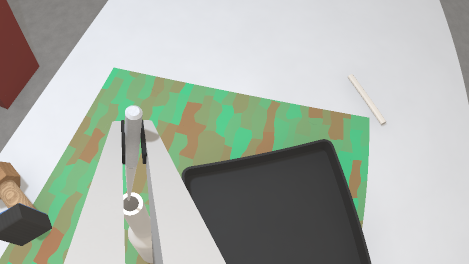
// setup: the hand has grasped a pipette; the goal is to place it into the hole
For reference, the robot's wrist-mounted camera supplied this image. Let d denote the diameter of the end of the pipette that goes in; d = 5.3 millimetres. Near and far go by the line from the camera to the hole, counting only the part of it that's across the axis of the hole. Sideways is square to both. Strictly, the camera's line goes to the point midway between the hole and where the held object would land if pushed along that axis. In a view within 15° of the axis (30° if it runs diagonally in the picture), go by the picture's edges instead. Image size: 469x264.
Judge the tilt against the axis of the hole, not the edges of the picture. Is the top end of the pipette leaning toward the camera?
Yes

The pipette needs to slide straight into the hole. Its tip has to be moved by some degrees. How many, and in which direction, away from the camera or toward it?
7.1 degrees, toward the camera.

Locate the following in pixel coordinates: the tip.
[128, 200]

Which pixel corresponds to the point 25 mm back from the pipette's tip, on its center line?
[129, 184]

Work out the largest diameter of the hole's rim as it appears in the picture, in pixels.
17 px

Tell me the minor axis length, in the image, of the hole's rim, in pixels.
15 px

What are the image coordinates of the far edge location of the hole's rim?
[127, 197]

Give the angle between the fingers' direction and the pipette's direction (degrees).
69.6°

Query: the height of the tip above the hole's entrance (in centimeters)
0.63 cm

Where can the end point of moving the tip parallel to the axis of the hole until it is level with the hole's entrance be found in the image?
[130, 204]

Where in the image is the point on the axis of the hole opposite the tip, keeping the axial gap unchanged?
[128, 199]
